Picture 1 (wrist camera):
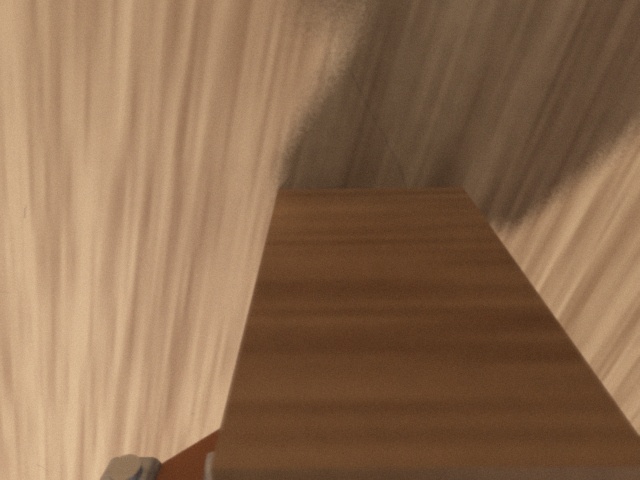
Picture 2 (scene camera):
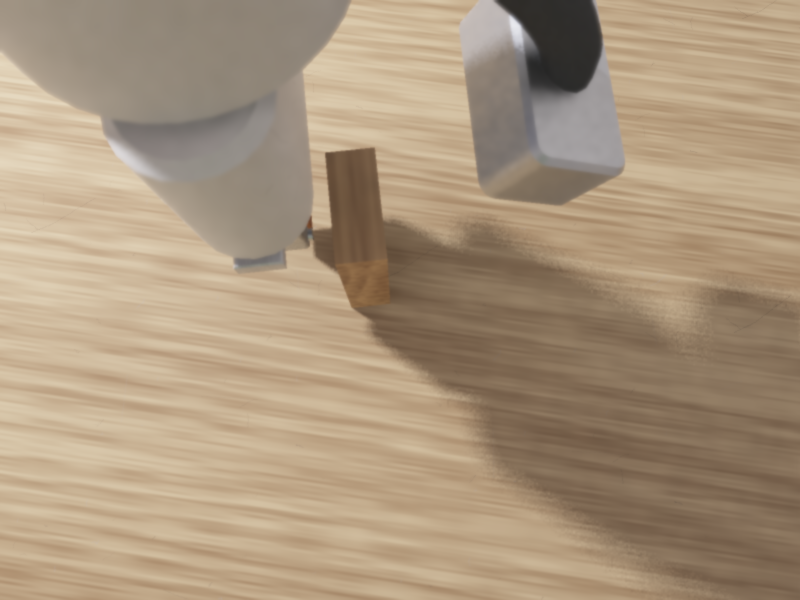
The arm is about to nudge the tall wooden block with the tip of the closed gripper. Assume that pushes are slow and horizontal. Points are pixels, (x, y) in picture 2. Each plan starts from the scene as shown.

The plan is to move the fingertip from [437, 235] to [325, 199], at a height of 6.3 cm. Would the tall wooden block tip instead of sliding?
Yes.

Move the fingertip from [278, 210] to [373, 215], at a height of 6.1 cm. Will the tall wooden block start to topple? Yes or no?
Yes
